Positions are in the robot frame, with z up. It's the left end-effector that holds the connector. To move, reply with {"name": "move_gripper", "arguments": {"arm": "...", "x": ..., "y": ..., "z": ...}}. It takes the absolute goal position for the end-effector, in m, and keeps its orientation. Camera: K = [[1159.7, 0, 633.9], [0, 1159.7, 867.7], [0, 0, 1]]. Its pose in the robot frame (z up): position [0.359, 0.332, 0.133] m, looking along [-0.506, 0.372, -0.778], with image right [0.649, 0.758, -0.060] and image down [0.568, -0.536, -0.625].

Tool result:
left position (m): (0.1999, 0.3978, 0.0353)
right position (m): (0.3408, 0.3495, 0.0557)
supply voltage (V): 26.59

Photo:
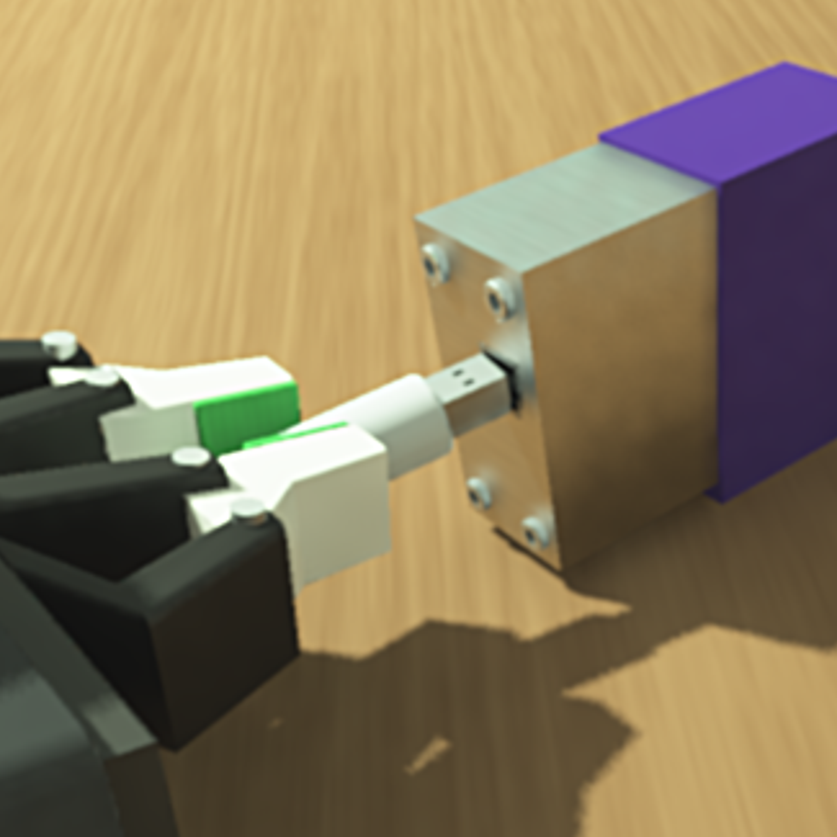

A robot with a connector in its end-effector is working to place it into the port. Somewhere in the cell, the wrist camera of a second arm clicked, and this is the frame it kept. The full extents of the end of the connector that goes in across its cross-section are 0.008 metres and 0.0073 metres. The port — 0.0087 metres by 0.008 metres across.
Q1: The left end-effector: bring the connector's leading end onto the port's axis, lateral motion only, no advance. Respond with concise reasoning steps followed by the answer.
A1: Now at (0.1999, 0.3978, 0.0353)
Move by (0.0000, 0.0000, 0.0001)
x: 0.1999 + 0.0000 = 0.1999
y: 0.3978 + 0.0000 = 0.3978
z: 0.0353 + 0.0001 = 0.0354
Answer: {"name": "move_gripper", "arguments": {"arm": "left", "x": 0.1999, "y": 0.3978, "z": 0.0354}}

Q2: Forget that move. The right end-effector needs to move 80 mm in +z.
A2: {"name": "move_gripper", "arguments": {"arm": "right", "x": 0.3408, "y": 0.3495, "z": 0.1357}}
